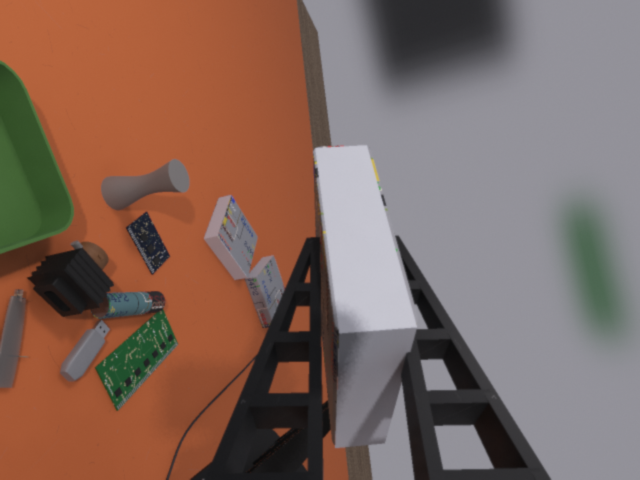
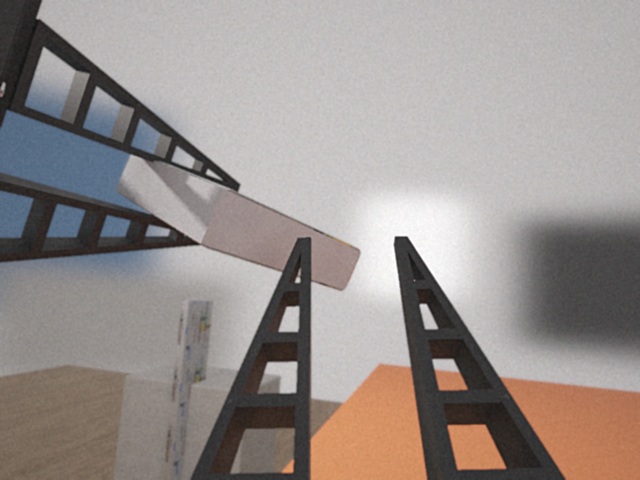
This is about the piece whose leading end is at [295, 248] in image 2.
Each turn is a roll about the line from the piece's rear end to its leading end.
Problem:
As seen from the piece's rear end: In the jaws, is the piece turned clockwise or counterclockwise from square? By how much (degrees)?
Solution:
4° counterclockwise

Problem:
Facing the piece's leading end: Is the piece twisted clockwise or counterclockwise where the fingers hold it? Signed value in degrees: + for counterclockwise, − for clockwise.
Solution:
-4

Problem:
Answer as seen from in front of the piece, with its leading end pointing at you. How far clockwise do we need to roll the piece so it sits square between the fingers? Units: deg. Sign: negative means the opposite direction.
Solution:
-4
